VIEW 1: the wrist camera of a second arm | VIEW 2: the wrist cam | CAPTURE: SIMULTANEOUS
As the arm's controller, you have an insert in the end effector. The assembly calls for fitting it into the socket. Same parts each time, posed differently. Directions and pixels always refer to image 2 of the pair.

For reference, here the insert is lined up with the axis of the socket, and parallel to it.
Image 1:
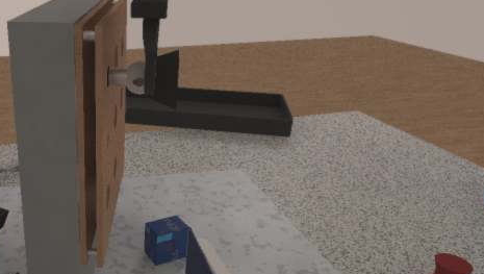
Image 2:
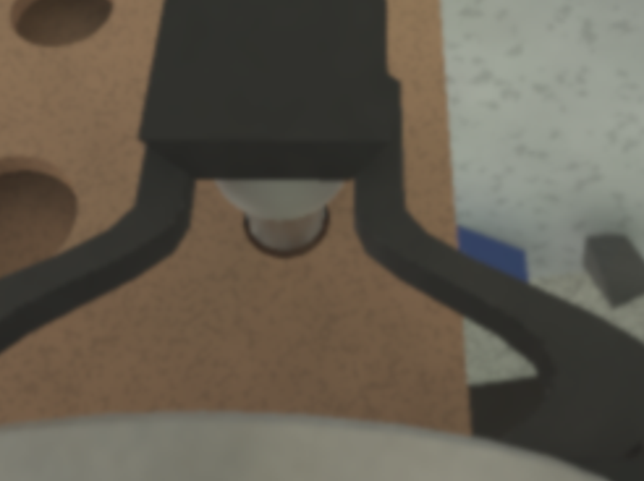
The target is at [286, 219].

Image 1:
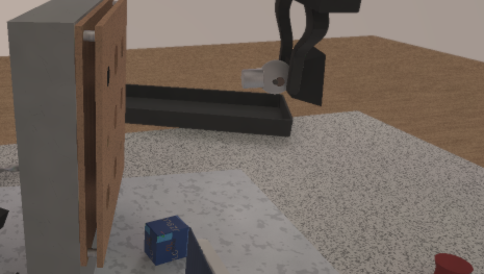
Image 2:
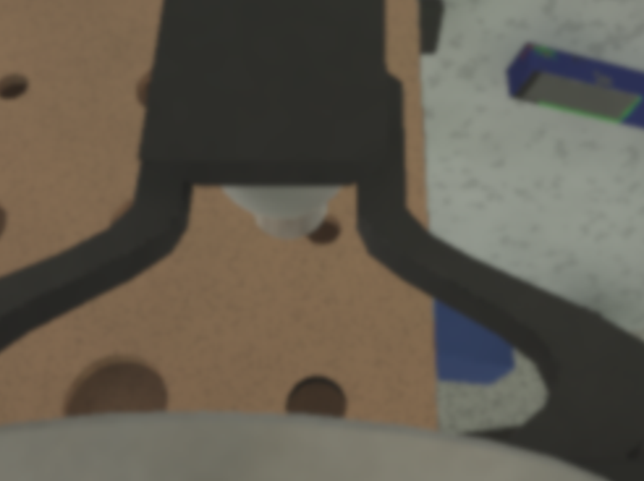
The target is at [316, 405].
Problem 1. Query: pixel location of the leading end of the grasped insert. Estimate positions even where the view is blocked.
[289, 205]

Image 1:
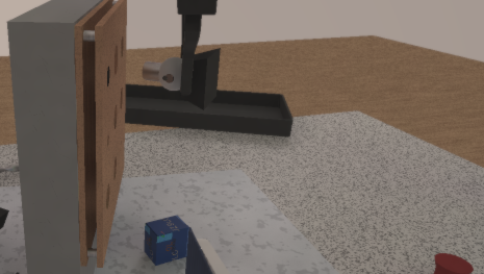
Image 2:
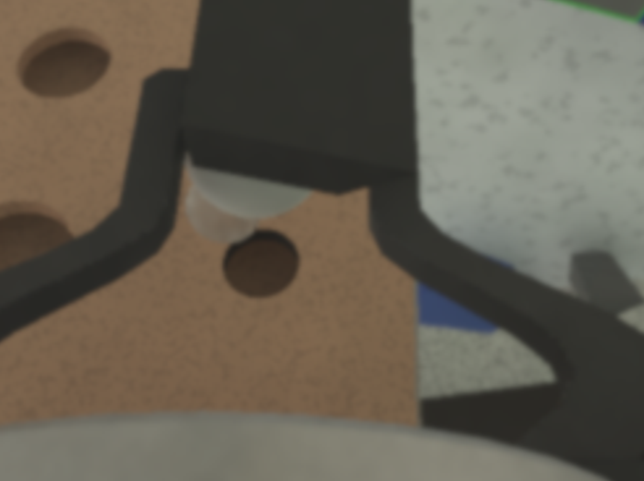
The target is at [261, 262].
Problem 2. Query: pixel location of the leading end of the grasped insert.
[222, 209]

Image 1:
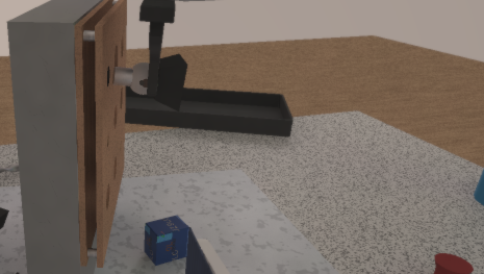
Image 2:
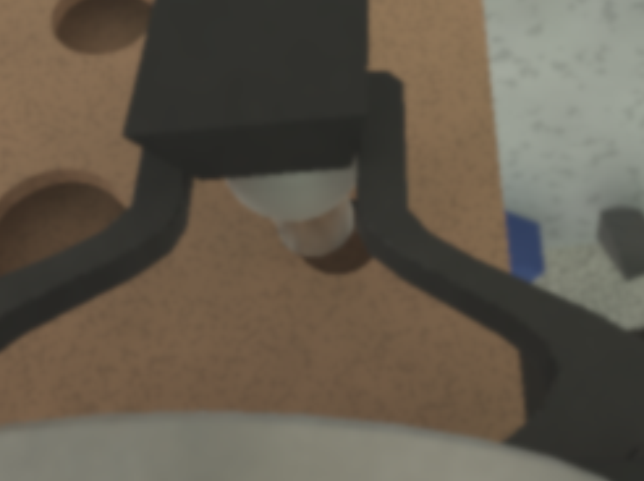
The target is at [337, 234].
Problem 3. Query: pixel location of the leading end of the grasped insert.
[317, 224]

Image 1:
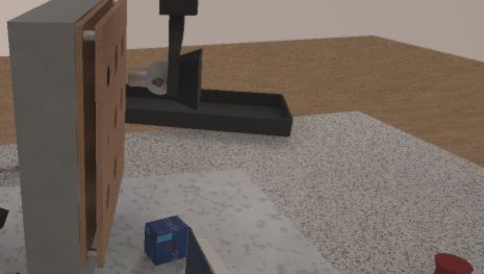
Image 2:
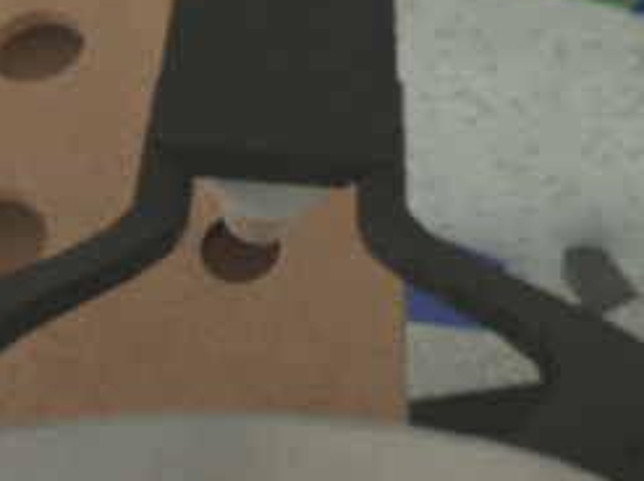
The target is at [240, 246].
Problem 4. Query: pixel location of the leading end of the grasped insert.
[260, 211]

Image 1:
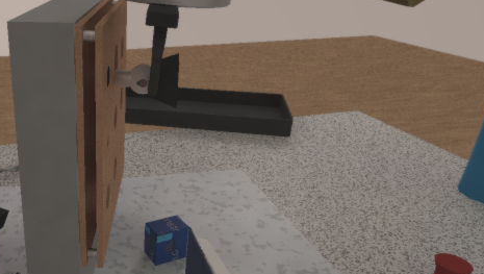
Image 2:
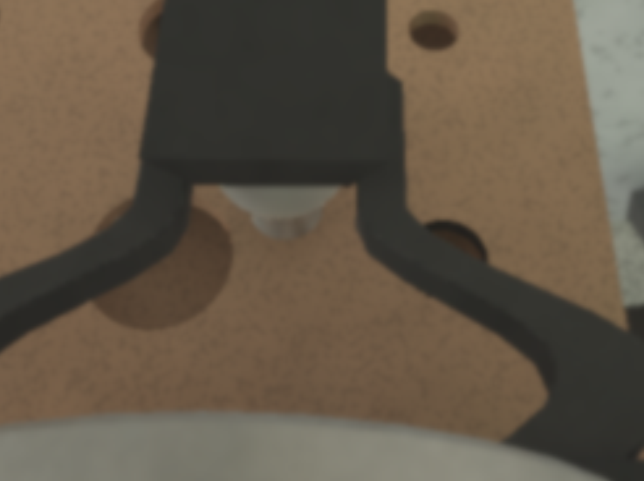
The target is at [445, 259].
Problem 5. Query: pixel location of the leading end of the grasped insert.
[286, 206]
